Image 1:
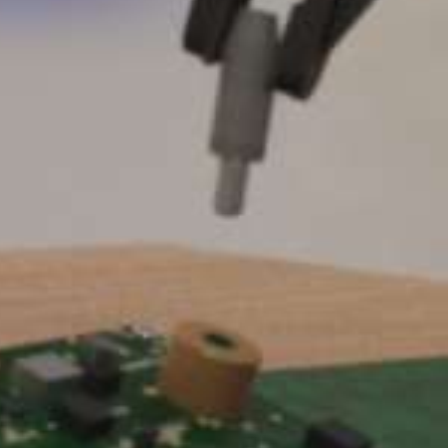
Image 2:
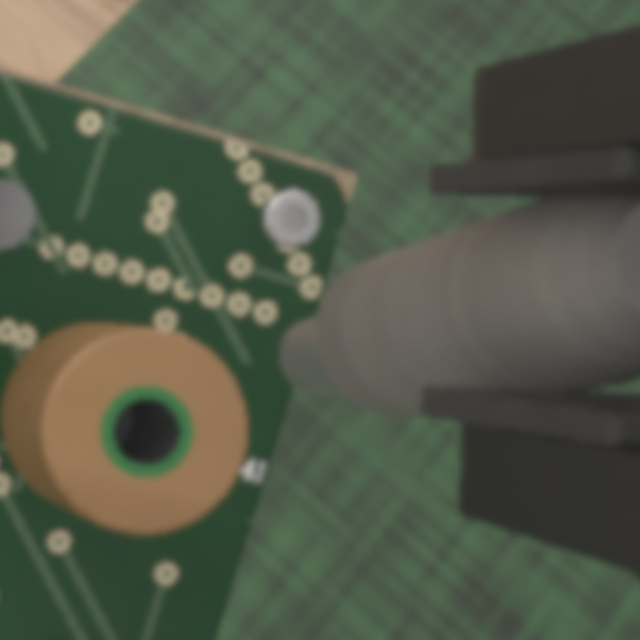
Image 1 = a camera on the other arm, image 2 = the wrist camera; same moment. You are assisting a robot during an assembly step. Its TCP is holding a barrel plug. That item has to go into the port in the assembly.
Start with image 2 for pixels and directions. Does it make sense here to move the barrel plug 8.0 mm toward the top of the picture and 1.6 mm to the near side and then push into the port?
Not yet. That move goes the wrong way. Tilt the barrel plug's tail end 10.6° toward the bottom of the picture, pivoting on its tip. Move the barrel plug 8.0 mm toward the bottom of the picture and 1.6 mm to the near side. Then guide it straight in.
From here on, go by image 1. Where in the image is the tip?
[226, 214]
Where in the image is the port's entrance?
[219, 341]
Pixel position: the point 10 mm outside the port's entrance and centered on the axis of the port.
[237, 293]
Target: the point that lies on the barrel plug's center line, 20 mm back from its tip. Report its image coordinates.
[243, 106]
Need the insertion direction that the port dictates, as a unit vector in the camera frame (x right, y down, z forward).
[-0.35, 0.85, 0.39]
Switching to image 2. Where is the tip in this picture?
[313, 359]
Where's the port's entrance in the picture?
[146, 431]
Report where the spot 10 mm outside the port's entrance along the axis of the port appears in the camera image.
[196, 445]
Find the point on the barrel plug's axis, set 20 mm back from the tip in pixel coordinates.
[480, 316]
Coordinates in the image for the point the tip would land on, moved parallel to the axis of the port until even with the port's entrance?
[184, 343]
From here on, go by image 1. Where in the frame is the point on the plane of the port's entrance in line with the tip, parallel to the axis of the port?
[189, 321]
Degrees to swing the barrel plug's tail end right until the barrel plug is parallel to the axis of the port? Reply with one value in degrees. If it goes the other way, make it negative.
10.5
